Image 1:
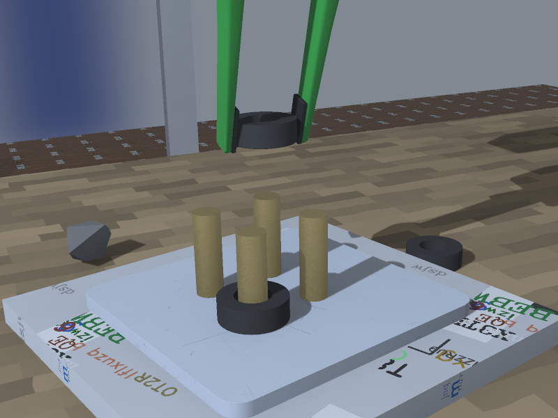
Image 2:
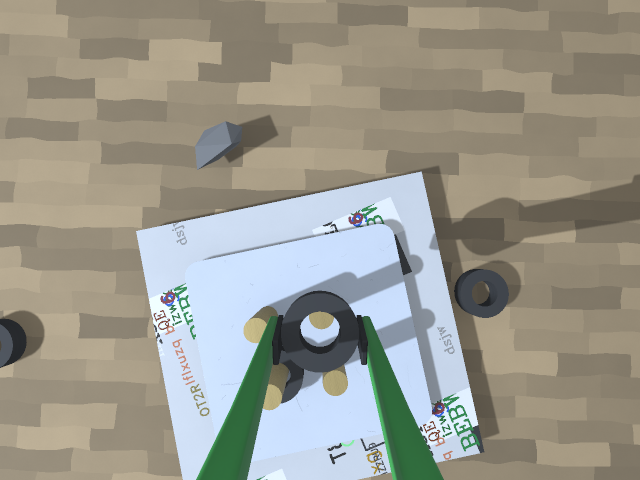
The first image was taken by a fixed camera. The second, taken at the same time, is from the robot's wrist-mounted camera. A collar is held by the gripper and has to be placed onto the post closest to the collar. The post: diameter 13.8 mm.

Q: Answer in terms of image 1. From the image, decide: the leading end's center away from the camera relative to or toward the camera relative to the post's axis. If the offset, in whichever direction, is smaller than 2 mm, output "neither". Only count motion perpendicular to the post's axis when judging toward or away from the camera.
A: neither
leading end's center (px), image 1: (263, 141)
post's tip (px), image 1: (266, 195)
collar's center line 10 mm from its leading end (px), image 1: (262, 121)
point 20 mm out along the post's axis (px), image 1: (265, 158)
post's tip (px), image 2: (321, 316)
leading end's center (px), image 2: (319, 327)
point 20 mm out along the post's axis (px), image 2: (321, 324)
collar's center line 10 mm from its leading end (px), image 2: (320, 331)
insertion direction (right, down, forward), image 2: [0.00, 0.04, 1.00]
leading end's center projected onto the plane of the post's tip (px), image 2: (319, 315)
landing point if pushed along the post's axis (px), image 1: (264, 196)
